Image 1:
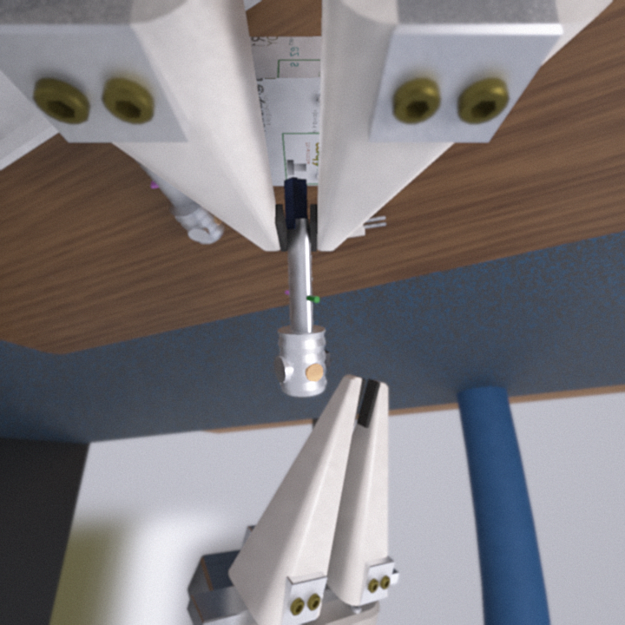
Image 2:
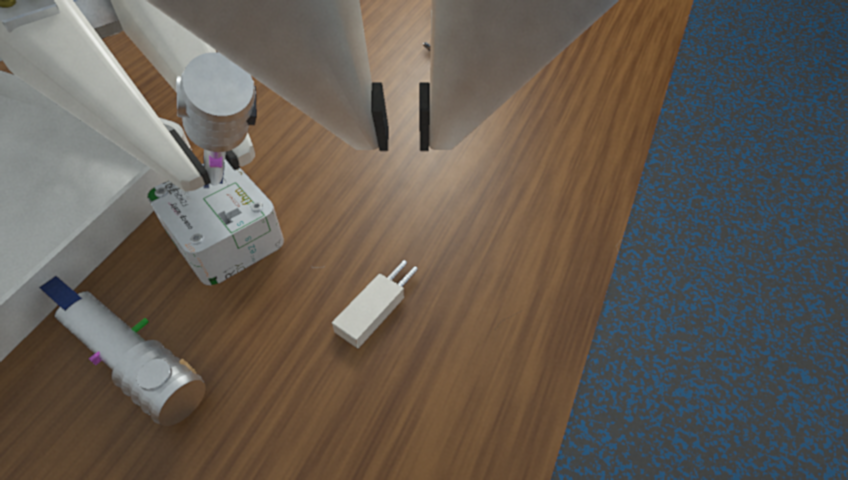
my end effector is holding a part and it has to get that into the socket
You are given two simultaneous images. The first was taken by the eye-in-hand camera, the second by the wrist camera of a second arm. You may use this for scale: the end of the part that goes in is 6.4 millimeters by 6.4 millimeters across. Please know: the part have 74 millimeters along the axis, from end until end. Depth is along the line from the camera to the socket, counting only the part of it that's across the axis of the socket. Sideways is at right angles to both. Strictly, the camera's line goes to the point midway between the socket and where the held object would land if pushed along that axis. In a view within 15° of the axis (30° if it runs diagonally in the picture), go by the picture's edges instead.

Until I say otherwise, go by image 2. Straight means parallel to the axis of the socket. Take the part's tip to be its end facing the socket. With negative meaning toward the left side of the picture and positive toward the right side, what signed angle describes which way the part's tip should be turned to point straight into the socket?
+8°

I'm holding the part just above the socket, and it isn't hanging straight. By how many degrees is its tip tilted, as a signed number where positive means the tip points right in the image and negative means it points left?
-8°

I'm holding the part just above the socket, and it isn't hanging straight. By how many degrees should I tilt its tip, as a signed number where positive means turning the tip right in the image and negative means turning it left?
8°

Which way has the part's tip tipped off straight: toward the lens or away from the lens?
Away from the lens, by 34°.

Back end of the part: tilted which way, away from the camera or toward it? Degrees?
Toward the camera, 34°

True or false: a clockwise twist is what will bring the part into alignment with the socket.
False

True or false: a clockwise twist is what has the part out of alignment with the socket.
True

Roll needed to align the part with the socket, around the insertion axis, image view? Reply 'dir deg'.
ccw 29

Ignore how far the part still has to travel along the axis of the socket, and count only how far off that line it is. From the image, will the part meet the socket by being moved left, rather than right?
No

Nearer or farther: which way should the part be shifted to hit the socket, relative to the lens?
Nearer

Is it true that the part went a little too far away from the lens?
Yes
